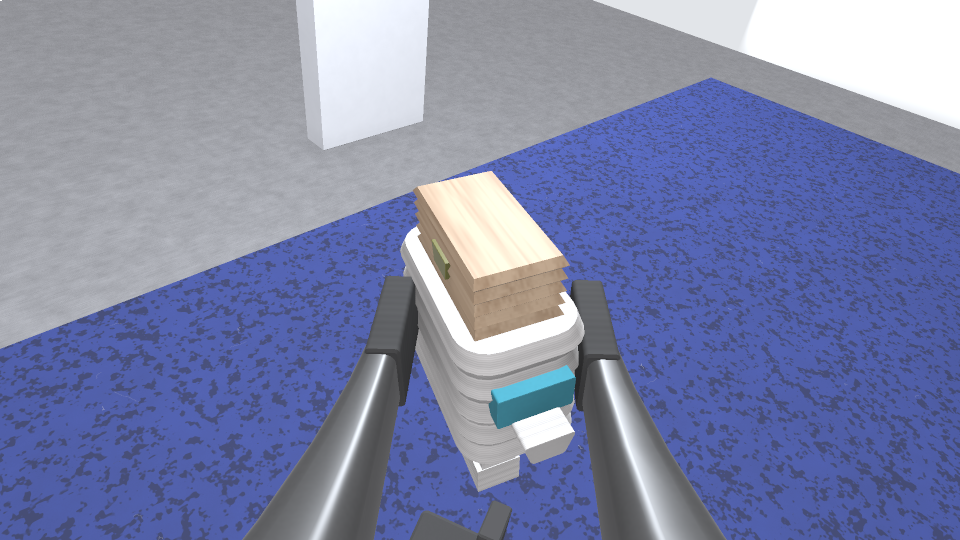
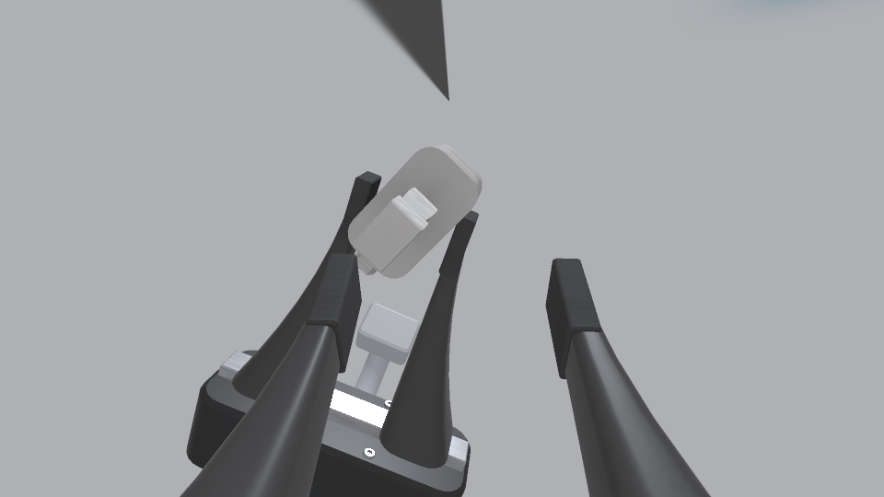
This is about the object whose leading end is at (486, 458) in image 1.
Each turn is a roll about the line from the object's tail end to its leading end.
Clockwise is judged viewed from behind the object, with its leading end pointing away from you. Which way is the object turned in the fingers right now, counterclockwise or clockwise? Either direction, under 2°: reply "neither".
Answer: Counterclockwise
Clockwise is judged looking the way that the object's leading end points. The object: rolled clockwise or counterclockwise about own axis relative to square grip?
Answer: Counterclockwise
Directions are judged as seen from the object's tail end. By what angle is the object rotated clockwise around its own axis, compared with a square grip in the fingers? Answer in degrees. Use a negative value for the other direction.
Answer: -24
